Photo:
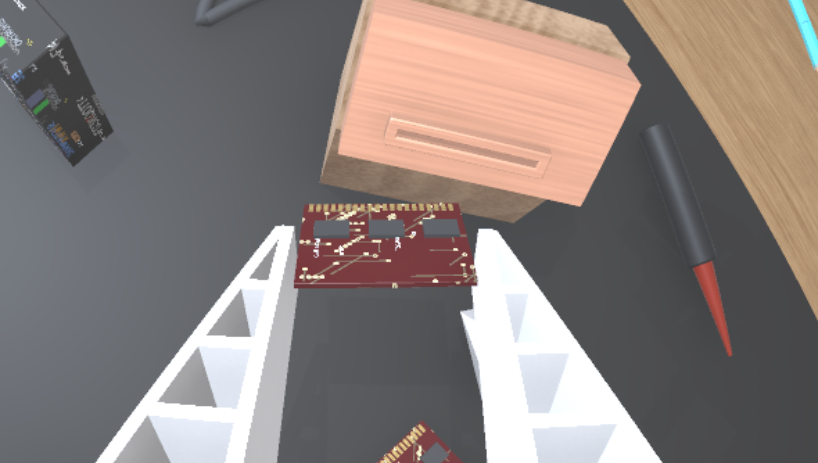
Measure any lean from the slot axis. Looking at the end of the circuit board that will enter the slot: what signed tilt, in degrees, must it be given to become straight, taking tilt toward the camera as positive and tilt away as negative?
6.4°
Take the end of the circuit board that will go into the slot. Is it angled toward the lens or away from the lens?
Away from the lens
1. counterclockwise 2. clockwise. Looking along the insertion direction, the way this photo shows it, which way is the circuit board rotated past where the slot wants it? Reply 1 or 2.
1
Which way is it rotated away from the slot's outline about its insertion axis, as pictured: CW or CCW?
CCW
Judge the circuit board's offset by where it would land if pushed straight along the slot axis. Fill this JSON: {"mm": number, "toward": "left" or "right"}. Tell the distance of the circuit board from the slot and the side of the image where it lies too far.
{"mm": 26, "toward": "left"}
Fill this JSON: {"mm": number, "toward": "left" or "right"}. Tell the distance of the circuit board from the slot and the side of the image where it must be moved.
{"mm": 26, "toward": "right"}
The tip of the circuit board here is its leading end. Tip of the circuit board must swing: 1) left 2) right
2
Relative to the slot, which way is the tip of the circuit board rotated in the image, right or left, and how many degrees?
Left, 3.5 degrees
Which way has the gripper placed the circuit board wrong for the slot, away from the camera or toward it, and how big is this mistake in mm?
Away from the camera, 5 mm.
